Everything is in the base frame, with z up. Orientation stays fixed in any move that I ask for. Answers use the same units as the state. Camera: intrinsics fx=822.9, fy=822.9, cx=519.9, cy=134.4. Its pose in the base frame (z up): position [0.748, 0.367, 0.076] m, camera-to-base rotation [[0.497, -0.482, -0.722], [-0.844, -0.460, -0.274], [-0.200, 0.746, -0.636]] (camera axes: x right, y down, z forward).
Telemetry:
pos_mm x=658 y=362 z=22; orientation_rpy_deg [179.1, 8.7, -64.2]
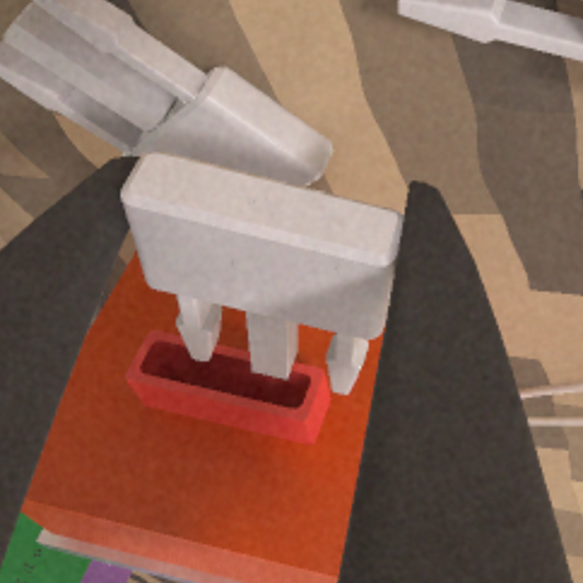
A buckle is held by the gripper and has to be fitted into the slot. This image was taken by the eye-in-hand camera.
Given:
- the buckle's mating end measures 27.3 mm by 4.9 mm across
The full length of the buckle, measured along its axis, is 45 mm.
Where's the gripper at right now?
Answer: x=658 y=362 z=22
